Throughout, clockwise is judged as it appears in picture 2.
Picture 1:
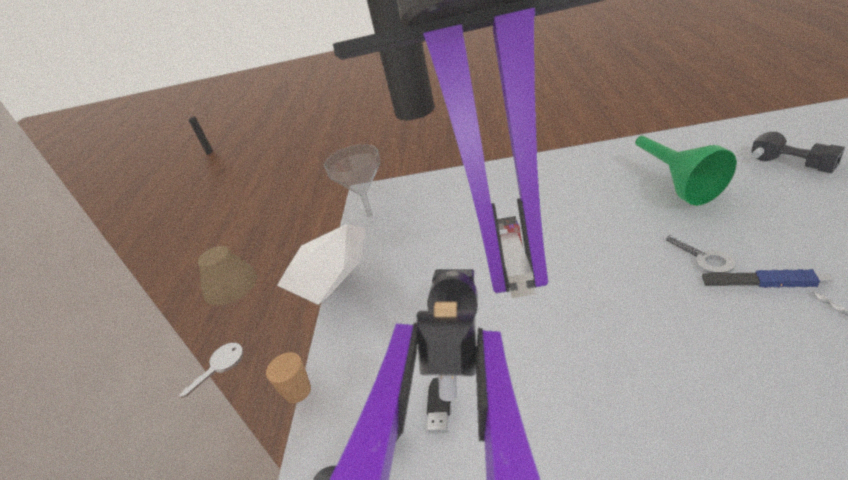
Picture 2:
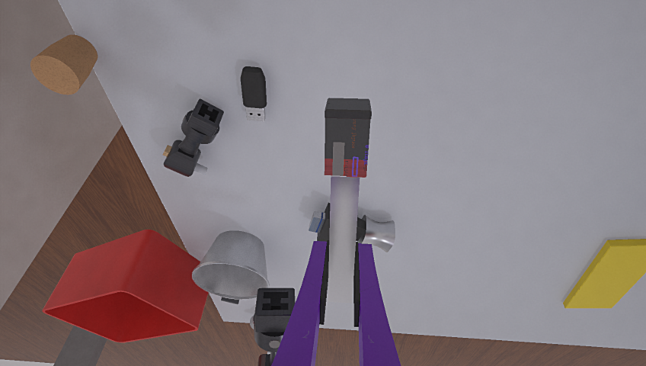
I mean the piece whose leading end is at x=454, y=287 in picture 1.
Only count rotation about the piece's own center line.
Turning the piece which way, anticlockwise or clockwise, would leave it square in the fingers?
Anticlockwise

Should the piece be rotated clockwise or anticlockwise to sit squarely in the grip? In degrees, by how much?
5.4 deg anticlockwise
